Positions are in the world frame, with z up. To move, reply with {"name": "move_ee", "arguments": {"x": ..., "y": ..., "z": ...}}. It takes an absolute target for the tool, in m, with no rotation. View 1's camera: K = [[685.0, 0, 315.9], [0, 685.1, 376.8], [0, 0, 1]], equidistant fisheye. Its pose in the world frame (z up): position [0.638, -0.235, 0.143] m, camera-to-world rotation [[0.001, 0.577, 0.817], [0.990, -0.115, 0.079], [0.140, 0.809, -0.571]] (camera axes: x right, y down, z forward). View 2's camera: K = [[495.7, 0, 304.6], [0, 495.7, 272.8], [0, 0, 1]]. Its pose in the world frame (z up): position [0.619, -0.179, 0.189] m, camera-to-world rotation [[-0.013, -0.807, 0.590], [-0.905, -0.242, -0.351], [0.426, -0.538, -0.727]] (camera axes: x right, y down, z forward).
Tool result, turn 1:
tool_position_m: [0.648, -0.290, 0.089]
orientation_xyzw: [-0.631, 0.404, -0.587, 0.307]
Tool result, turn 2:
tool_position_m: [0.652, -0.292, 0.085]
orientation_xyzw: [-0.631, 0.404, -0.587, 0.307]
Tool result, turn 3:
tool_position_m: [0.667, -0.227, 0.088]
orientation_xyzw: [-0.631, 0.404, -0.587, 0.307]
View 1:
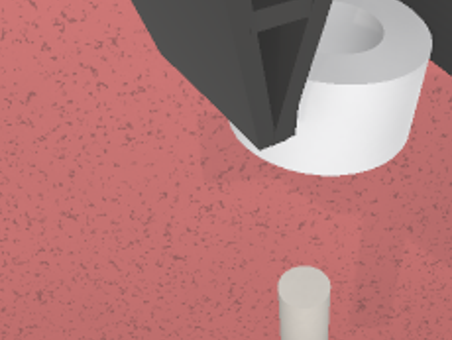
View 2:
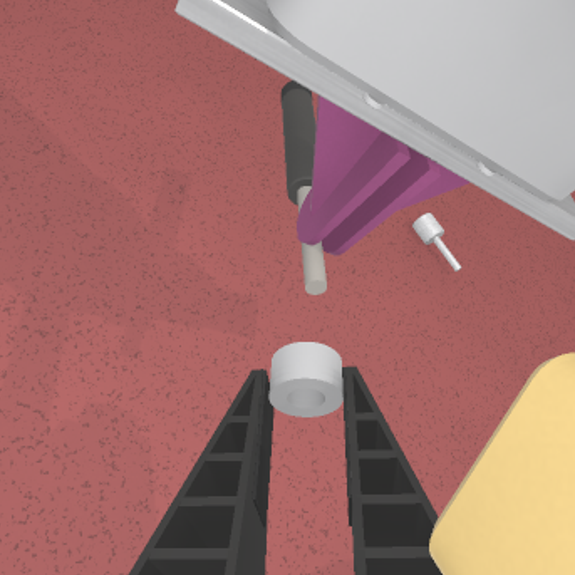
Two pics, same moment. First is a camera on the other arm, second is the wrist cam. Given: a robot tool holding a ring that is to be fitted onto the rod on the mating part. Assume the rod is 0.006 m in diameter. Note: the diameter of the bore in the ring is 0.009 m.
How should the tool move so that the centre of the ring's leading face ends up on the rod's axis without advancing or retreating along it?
{"name": "move_ee", "arguments": {"x": 0.668, "y": -0.229, "z": 0.093}}
